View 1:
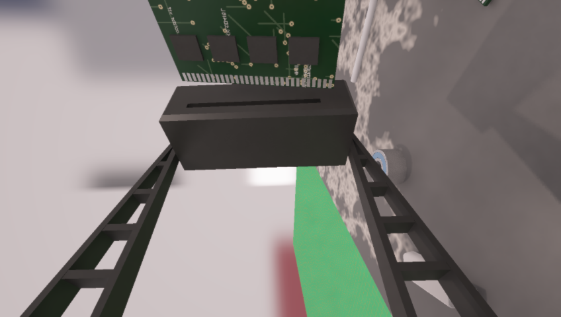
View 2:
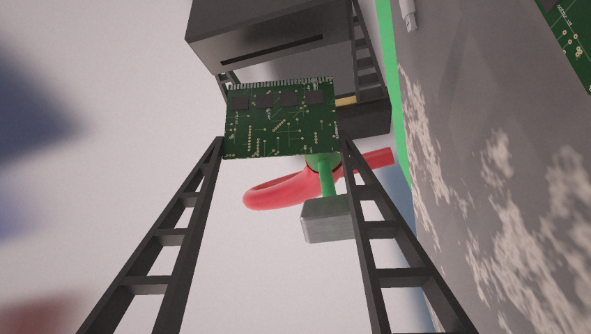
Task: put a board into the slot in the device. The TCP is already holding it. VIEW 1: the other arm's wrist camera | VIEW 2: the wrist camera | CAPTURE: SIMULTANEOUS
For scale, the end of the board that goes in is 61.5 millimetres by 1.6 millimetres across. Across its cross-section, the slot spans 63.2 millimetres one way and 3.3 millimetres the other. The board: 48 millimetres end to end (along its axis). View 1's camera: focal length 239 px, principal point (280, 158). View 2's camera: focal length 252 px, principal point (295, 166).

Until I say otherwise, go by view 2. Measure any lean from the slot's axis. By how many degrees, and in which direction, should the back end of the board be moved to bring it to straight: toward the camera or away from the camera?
3.5°, toward the camera
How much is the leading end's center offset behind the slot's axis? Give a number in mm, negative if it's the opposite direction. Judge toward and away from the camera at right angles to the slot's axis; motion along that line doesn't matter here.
7.8
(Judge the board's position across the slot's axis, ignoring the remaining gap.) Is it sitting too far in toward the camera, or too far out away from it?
Too far out away from it
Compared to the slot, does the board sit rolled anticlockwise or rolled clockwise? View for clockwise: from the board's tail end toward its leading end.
Clockwise
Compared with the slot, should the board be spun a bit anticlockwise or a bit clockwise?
anticlockwise
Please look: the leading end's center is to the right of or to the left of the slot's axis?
Right
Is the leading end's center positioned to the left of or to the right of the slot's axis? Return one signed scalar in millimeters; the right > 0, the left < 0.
6.1
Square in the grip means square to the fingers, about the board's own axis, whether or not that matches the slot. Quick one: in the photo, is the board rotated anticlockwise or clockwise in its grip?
It's rotated anticlockwise in its grip.
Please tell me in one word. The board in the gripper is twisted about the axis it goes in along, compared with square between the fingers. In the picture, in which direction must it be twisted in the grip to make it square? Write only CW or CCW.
CW
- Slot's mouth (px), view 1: (253, 103)
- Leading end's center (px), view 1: (254, 83)
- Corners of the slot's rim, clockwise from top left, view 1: (187, 103), (320, 98), (321, 102), (186, 107)
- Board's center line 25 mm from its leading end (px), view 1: (243, 15)
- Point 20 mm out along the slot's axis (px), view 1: (247, 62)
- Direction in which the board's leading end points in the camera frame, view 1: [0.06, 0.63, 0.78]
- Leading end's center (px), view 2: (279, 81)
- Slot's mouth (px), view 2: (269, 50)
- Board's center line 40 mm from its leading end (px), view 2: (280, 141)
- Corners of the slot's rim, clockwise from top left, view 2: (219, 61), (322, 33), (323, 39), (222, 65)
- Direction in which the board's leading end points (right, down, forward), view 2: [-0.03, -0.93, 0.37]
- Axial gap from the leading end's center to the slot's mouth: 15.5 mm
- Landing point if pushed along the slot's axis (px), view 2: (279, 61)
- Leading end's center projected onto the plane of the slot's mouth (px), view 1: (258, 115)
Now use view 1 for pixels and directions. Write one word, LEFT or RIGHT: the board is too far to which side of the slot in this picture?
RIGHT
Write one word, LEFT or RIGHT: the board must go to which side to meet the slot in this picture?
LEFT
